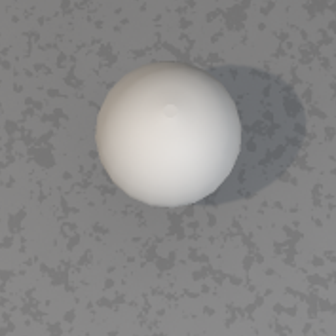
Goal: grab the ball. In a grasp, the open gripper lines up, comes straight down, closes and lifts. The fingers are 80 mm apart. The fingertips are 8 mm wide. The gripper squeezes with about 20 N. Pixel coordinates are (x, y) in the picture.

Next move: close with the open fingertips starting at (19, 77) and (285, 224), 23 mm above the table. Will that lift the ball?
Yes.
